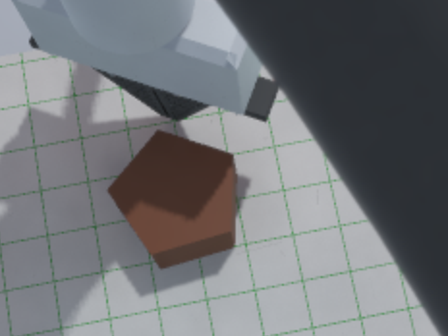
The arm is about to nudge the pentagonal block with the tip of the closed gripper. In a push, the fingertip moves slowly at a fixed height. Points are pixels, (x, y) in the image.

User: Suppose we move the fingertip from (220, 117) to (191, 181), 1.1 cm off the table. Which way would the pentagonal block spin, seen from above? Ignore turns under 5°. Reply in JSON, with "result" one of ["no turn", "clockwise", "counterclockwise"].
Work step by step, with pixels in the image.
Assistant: In the image, it goes mostly down.
The center of mass is at (180, 201).
The push's line passes through the center of mass.
Pushing down, through the center of mass, slides it with almost no turn.
Answer: {"result": "no turn"}
